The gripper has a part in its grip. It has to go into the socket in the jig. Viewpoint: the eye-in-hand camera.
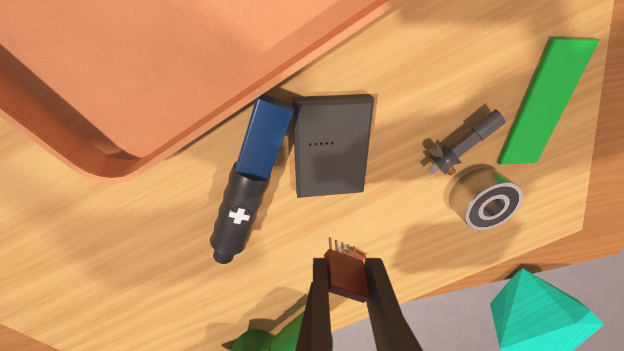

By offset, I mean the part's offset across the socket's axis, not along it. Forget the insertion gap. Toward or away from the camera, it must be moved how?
Toward the camera
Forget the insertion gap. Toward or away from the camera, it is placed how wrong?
Too far away from the camera
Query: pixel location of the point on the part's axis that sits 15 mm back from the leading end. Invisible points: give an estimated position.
[346, 279]
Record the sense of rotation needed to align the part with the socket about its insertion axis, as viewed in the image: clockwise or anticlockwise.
anticlockwise
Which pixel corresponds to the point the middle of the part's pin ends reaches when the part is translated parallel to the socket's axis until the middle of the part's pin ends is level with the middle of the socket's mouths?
[322, 181]
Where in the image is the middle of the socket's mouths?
[321, 143]
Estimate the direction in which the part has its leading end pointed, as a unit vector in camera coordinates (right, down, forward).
[0.00, -0.57, 0.82]
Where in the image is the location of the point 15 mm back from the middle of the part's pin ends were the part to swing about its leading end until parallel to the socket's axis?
[353, 277]
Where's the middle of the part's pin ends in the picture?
[342, 242]
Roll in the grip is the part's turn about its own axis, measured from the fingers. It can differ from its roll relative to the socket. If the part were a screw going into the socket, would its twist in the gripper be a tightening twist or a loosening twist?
It would be a tightening twist of 28 degrees.
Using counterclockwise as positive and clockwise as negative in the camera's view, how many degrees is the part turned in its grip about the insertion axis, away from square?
-28°
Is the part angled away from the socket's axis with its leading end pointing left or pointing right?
right
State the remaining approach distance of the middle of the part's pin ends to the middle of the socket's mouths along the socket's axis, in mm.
41.9 mm
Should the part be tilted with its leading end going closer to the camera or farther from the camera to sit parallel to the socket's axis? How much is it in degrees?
1 degree farther
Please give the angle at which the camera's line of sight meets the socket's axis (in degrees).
26
